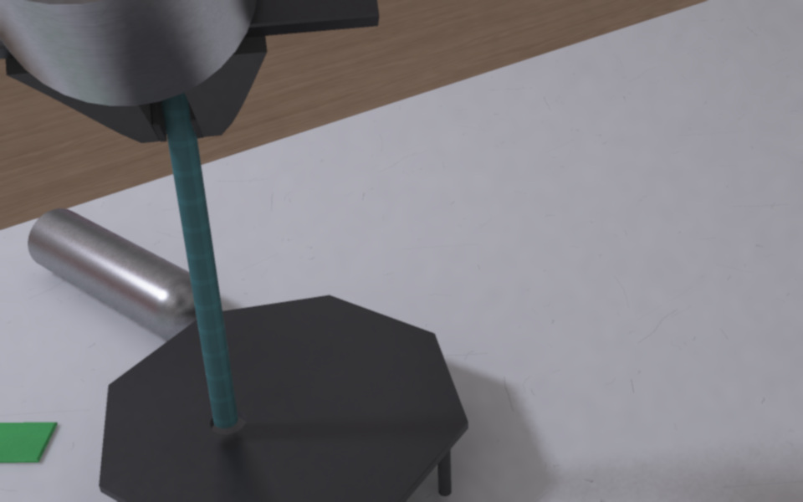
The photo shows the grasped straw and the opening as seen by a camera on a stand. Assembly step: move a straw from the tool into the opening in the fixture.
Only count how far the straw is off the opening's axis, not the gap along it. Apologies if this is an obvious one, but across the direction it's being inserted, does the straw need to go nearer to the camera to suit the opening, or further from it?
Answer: further
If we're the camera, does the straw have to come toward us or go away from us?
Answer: away from us
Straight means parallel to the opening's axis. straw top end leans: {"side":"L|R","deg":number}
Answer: {"side":"R","deg":2}
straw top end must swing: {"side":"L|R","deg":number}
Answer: {"side":"L","deg":2}
